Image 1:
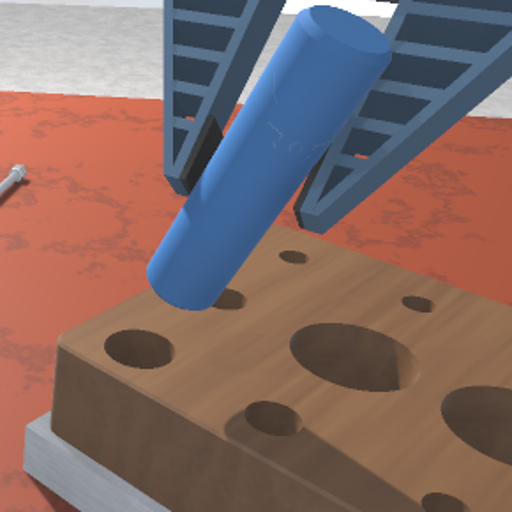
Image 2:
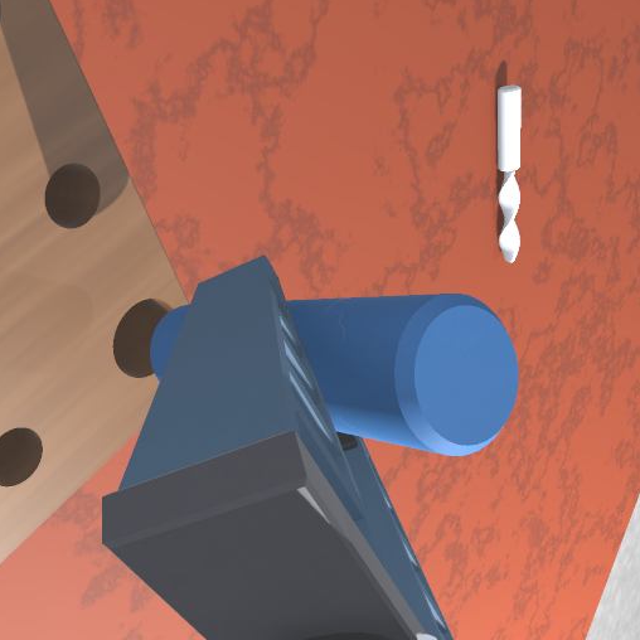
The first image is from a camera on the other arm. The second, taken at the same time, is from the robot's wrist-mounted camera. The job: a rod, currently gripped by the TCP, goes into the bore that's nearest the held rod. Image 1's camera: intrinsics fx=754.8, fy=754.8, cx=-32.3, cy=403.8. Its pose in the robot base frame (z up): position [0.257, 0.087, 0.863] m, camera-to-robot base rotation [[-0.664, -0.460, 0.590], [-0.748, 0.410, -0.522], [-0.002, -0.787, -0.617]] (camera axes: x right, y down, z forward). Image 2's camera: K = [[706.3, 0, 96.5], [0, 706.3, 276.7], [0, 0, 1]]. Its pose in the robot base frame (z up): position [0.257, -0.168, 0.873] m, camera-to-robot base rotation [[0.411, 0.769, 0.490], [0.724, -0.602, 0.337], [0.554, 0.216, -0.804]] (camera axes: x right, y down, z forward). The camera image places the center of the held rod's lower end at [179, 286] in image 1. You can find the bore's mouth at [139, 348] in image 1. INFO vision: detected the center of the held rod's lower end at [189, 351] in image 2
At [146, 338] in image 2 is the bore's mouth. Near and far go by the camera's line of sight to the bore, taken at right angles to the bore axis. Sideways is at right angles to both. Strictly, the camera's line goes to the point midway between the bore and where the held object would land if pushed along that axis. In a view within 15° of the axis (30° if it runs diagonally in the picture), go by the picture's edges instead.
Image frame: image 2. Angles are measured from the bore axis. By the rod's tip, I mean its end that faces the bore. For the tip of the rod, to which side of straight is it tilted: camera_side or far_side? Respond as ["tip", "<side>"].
["tip", "far_side"]
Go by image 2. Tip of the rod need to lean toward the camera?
Yes
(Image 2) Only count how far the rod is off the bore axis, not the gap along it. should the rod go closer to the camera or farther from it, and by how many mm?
farther from the camera, 8.9 mm
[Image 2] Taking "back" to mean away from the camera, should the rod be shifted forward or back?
back
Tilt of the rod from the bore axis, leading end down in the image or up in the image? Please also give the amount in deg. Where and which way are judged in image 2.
down, 9°
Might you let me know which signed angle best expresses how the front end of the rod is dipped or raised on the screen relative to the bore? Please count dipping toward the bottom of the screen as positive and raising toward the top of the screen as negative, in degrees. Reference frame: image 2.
+9°
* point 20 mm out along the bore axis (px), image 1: [148, 297]
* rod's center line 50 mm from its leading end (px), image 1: [267, 153]
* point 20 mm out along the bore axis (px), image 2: [192, 359]
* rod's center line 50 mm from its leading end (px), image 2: [315, 361]
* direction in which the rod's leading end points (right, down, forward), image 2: [-0.36, 0.06, 0.93]
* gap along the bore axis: 26.4 mm
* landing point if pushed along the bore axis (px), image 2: [128, 323]
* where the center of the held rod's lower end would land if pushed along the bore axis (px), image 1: [165, 355]
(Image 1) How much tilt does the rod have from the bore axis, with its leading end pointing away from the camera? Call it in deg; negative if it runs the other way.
10
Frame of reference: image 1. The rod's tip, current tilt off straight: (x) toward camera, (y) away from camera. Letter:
y
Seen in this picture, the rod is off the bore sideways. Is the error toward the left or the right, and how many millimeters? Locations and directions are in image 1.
Toward the right, 8.9 mm
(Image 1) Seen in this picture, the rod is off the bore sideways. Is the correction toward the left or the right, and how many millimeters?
Toward the left, 8.9 mm
